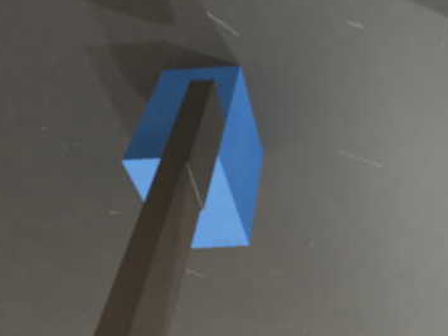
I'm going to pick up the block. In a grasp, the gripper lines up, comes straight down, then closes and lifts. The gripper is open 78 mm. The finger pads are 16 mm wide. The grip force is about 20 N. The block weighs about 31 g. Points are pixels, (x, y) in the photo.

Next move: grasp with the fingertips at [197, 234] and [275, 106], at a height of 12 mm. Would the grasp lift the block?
No
